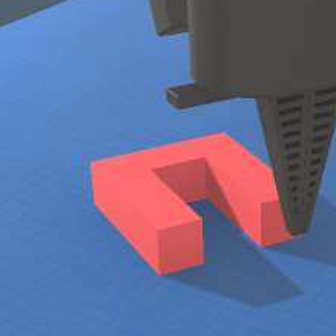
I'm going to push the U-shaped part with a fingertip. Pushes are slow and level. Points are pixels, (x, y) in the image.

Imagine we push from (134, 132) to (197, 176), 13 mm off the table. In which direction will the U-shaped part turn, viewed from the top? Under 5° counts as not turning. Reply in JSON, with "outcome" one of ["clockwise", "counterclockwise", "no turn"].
{"outcome": "clockwise"}
